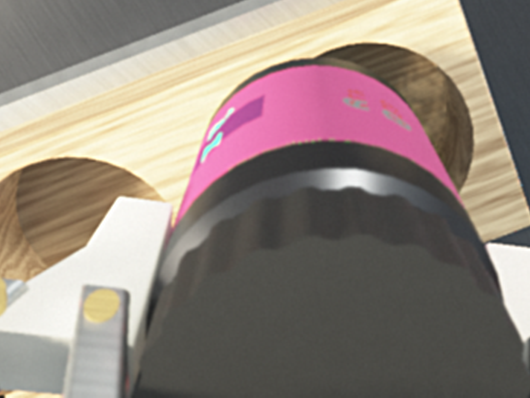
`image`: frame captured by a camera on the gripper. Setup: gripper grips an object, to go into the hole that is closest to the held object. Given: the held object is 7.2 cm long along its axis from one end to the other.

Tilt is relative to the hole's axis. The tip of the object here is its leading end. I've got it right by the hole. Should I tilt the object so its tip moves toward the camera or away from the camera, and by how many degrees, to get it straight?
Tip away from the camera, 3°
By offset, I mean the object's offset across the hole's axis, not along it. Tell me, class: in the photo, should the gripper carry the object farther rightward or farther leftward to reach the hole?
It should carry it farther rightward.
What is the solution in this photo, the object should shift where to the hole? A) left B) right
B
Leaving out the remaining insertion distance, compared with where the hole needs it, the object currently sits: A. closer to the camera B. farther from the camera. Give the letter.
A
